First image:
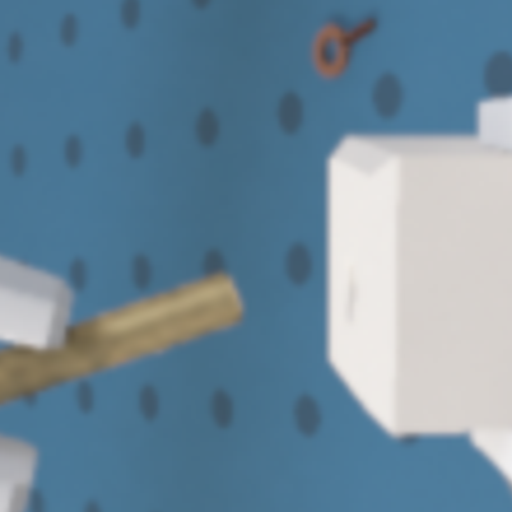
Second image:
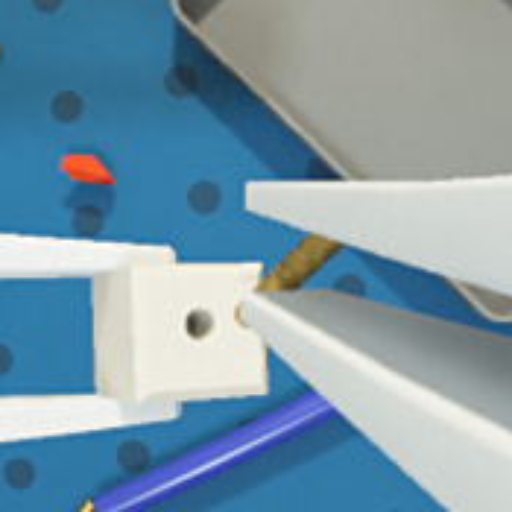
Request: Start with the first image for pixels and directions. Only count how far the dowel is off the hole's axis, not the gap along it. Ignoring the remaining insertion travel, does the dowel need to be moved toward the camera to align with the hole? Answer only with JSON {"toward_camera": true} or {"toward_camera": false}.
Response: {"toward_camera": true}
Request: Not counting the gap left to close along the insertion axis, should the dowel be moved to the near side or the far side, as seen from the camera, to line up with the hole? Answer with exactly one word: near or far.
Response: near
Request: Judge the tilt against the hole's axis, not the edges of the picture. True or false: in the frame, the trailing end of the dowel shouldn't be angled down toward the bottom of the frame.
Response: True
